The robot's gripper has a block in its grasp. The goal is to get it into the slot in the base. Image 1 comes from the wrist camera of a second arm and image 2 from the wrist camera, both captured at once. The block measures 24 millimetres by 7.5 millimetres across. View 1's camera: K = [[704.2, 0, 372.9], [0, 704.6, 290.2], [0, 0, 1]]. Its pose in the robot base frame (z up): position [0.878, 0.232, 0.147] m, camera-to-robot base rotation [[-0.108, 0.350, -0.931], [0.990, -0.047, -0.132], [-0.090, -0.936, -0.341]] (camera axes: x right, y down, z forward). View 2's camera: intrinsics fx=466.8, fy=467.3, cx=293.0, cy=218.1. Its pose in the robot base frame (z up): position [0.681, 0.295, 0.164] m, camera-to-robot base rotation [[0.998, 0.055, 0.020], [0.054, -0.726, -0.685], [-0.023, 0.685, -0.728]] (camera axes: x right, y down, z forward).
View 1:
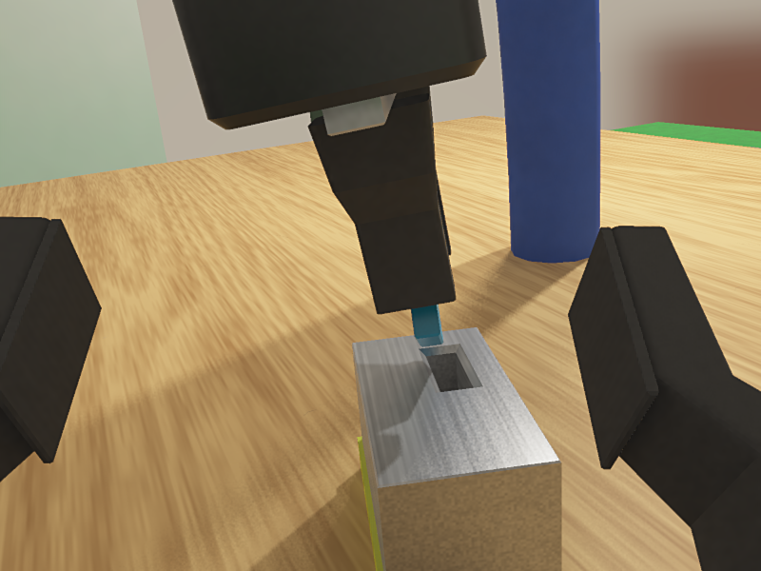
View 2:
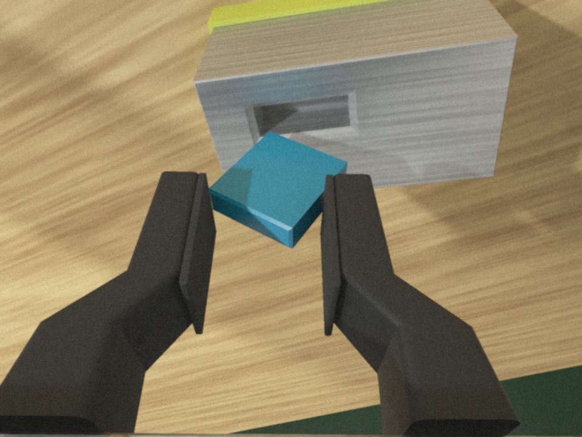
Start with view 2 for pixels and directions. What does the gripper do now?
Swing the block's rear end 31.1° to the right and 4.7° toward the viewer, pivoting on its leading end. Twist it 10.0° anticlockwise, as seen from its rear end. Shift the block 1.7 mm to the left and 5.1 mm toward the viewer. Then push it straight in.
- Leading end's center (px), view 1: (430, 341)
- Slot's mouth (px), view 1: (448, 366)
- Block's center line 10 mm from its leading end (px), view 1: (425, 308)
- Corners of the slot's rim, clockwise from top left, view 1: (425, 350), (455, 346), (474, 384), (441, 388)
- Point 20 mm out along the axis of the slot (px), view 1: (445, 305)
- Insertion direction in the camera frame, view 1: [0.09, 0.94, 0.34]
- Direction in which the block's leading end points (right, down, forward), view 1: [0.12, 0.97, -0.20]
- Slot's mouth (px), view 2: (302, 120)
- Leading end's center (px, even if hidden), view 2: (308, 155)
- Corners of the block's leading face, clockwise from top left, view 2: (273, 132), (346, 161), (344, 178), (274, 149)
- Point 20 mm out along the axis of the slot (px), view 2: (301, 163)
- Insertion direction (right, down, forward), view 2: [0.02, -0.68, 0.73]
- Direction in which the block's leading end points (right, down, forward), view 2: [0.54, -0.63, 0.56]
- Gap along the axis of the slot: 9.4 mm
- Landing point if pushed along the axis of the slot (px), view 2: (308, 136)
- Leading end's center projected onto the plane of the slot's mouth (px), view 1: (432, 370)
